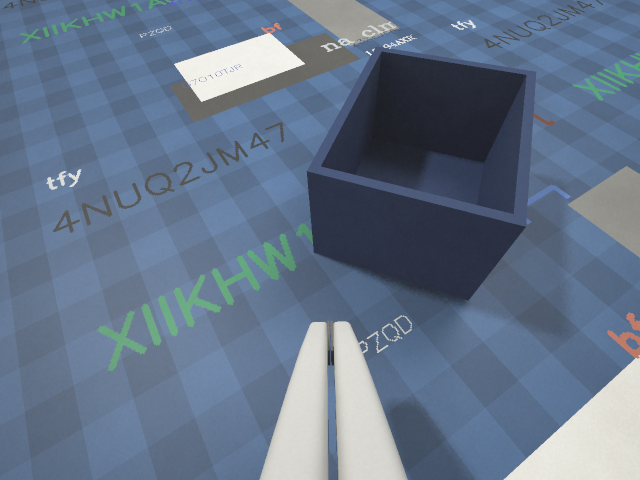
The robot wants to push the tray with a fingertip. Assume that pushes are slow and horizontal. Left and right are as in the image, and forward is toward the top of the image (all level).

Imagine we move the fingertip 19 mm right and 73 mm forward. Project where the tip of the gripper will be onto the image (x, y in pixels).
(373, 160)

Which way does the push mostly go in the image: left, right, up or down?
up

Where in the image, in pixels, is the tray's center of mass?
(417, 174)

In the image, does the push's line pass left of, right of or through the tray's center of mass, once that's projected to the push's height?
Left of it

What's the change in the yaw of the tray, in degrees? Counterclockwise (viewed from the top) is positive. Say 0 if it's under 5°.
-11
